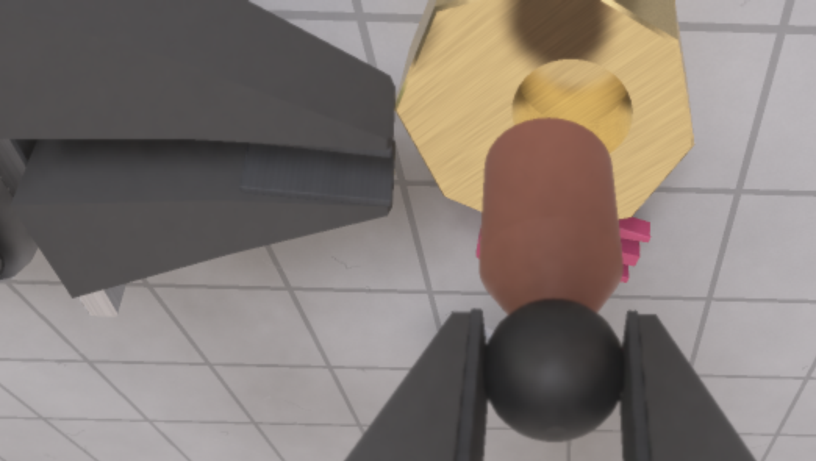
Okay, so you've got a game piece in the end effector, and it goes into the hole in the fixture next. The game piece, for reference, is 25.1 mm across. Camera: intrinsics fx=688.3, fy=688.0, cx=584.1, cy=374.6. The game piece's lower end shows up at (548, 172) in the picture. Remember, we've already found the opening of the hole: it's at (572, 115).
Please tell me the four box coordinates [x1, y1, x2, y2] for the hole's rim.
[512, 59, 632, 164]
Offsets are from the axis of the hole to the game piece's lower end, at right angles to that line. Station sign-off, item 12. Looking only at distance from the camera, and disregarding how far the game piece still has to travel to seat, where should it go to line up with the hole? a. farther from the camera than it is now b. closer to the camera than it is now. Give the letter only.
a
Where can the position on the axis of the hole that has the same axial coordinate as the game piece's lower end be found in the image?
(569, 195)
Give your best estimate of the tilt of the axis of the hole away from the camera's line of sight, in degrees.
36°
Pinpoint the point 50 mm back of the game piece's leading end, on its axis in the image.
(554, 382)
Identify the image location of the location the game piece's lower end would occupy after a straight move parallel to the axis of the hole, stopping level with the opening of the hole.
(553, 91)
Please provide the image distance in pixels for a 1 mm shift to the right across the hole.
4.5
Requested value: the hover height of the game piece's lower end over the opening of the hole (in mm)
25.9 mm
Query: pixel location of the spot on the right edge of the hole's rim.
(632, 119)
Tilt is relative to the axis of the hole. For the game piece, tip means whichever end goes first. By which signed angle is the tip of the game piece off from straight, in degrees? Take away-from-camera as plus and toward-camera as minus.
+2°
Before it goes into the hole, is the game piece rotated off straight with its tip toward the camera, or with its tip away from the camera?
It's rotated with its tip away from the camera.
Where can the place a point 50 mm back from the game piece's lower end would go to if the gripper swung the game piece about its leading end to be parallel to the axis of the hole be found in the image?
(535, 387)
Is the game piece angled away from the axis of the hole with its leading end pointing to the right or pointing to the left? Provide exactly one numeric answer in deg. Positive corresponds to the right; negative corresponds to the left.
-3
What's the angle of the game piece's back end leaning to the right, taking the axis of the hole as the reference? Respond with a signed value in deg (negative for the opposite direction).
3
